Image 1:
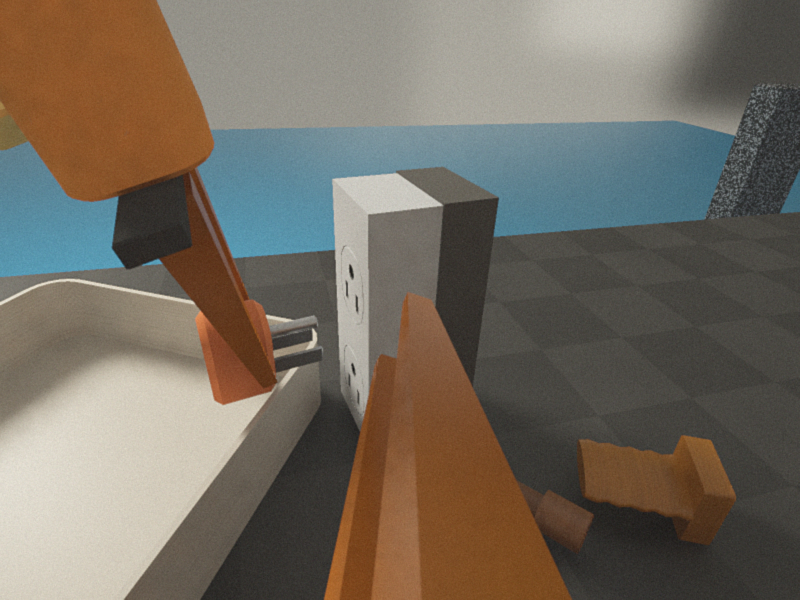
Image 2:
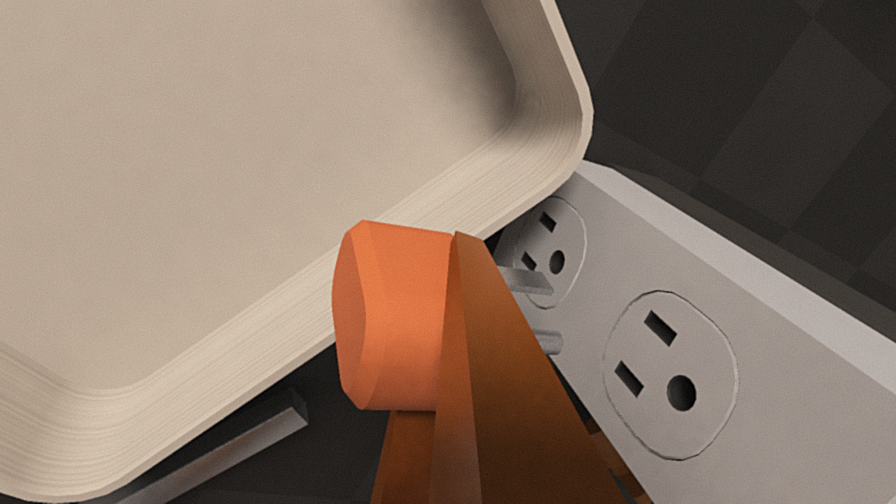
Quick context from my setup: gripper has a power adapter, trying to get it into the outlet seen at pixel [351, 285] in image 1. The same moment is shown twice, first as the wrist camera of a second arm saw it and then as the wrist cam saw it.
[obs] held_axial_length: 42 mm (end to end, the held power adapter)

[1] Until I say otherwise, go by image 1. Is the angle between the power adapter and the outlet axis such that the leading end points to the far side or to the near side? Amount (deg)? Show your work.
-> If it were straight, the power adapter would be seen about 80° from end-on
It's seen about 78° from end-on
Its back end leans 80 - 78 = 2° to the near side, so its leading end points to the far side
=> Far side, 2 degrees

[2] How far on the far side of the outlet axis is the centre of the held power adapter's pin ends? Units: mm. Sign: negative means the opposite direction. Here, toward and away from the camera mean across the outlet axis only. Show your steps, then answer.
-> Image 1: leading end at (317, 333), outlet at (351, 285)
Image 2: leading end at (545, 323), outlet at (660, 371)
Let g be the gap along the axis, d the offset away from image 1's camera, and s the offset downward in image 1
s ≈ 15.9 mm
In image 1 it looks 16.5 mm out along the axis: 0.97 g + 0.26 d - 0.01 s = 16.5
In image 2 it looks -7.2 mm across the axis (down is positive): -1.0 d - 0.06 s = -7.2
Solving: g = 15.5 mm, d = 6.2 mm
=> 6.2

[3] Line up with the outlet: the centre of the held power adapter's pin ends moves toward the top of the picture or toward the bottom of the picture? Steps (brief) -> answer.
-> Leading end at (317, 333), outlet at (351, 285)
Gap along the axis ≈ 15.6 mm
Pushed straight in, it lands at (354, 325)
Its miss has a component of 39.9 px toward the bottom of the picture
Scale that way ≈ 2.51 px/mm
Offset = 39.9 / 2.51 = 15.9 mm
=> Up

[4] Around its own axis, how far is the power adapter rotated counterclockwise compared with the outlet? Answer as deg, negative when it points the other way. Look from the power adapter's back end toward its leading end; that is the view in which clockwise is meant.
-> -5

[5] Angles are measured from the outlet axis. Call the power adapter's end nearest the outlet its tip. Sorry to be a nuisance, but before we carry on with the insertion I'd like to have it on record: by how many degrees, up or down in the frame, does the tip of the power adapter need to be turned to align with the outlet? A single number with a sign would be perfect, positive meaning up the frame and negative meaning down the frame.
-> -2°

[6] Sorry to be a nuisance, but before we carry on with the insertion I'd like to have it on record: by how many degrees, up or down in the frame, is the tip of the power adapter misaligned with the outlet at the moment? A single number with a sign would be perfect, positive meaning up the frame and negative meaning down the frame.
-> +2°
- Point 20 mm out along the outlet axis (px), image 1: (300, 294)
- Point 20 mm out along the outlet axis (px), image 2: (576, 362)
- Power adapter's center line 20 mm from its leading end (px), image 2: (457, 315)
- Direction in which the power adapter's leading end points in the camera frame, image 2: [0.92, 0.13, 0.37]
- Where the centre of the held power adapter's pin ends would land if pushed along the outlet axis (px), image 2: (604, 331)
